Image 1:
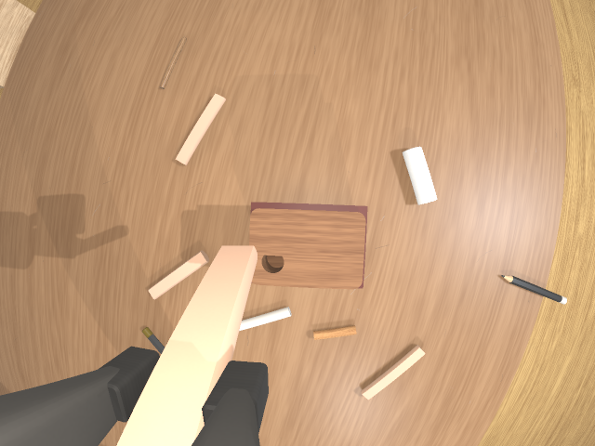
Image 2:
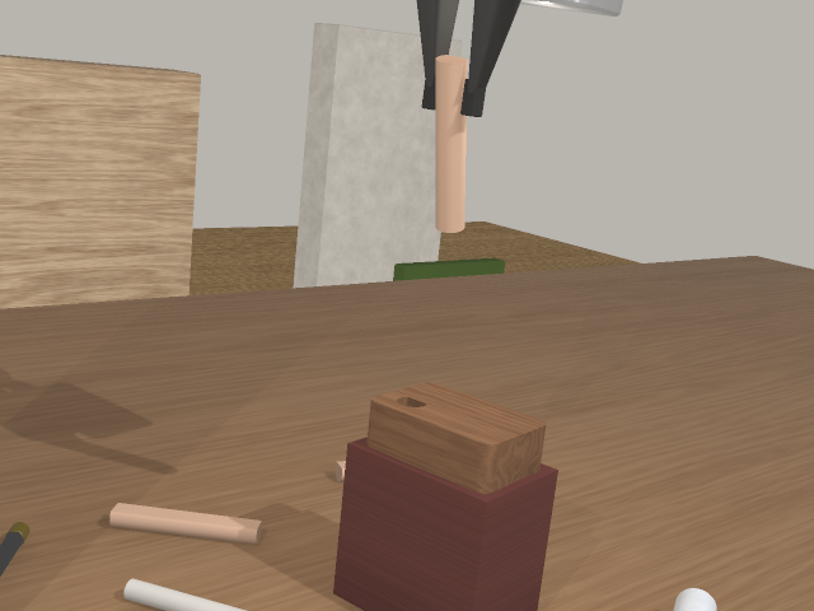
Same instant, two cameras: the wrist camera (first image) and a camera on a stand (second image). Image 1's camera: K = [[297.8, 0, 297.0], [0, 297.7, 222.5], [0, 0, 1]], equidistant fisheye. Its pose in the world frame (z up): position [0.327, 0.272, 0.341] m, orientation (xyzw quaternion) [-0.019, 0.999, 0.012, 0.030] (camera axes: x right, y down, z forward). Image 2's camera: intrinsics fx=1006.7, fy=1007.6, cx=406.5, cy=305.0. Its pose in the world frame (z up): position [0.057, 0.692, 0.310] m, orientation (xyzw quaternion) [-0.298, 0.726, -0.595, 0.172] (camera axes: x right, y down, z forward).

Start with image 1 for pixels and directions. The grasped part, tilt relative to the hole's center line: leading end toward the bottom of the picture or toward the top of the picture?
Up
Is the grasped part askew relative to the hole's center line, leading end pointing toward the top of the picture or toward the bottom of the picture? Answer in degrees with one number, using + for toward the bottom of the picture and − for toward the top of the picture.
-16
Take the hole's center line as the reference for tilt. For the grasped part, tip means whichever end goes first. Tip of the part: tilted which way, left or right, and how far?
4° to the left
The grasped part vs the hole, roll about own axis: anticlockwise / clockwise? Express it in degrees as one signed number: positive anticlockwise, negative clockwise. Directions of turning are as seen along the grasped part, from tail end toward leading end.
2
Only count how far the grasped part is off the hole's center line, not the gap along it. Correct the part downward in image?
Yes
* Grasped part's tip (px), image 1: (238, 255)
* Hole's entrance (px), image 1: (272, 262)
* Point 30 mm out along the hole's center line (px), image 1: (265, 270)
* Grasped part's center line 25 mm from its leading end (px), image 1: (224, 289)
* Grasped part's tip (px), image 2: (450, 226)
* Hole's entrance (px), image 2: (411, 402)
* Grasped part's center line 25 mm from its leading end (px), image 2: (450, 180)
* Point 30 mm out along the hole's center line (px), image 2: (418, 345)
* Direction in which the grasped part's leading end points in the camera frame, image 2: [0.01, 0.88, 0.48]
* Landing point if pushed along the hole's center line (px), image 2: (430, 395)
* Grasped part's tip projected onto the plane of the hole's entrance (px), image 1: (272, 238)
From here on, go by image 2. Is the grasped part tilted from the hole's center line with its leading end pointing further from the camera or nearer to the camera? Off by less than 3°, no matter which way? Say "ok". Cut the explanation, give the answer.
Further
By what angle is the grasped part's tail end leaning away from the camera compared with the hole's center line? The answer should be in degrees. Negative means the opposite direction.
-16
